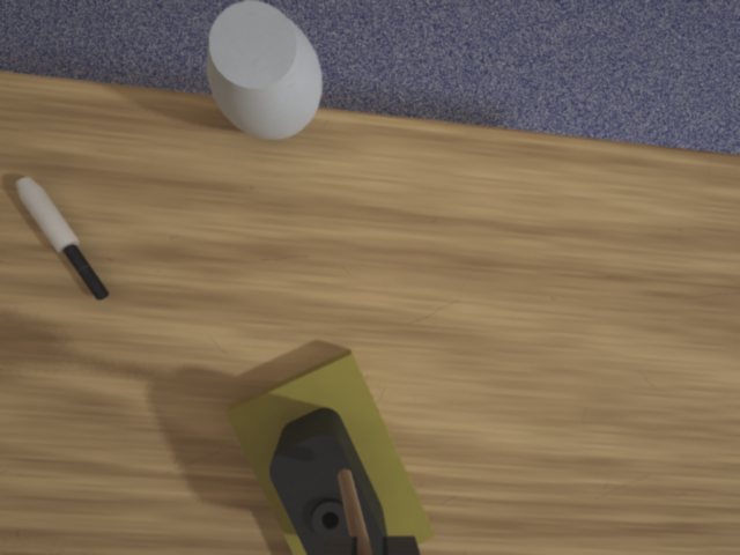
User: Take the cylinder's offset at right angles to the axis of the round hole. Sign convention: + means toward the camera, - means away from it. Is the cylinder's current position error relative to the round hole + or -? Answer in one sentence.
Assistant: The error is +.
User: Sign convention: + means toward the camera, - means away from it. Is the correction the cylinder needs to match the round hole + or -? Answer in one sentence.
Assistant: The correction is -.
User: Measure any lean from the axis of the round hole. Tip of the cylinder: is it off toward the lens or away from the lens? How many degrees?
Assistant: Toward the lens, 3°
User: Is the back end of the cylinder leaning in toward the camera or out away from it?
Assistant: away
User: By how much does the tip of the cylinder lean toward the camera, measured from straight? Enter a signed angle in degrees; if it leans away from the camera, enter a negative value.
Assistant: 3°
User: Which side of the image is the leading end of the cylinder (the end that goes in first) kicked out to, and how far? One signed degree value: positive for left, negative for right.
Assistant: 6°
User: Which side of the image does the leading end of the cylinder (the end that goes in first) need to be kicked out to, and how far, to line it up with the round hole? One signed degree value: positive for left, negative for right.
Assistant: -6°
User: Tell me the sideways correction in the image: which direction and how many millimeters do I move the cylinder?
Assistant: Left, 6 mm
